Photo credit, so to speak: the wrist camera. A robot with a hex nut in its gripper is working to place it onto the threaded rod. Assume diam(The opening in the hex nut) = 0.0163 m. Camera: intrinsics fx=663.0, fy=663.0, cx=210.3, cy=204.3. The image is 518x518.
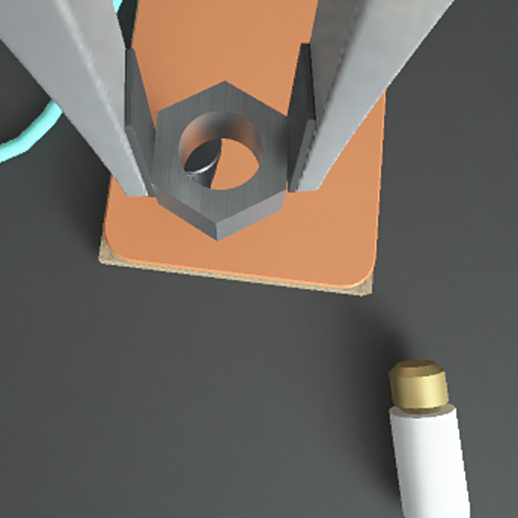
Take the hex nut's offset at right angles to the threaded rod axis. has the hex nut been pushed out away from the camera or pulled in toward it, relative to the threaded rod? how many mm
pulled in toward the camera, 9 mm
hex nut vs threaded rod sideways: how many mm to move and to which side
9 mm, left
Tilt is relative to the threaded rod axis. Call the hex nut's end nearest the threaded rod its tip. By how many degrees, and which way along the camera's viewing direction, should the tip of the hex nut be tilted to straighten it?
4° away from the camera
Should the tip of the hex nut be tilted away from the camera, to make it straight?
Yes
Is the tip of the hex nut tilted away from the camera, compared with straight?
No
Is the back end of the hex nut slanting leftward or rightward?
It slants leftward.
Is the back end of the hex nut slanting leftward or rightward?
It slants leftward.
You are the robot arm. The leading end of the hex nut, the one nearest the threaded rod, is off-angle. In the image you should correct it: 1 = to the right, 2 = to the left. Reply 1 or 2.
2
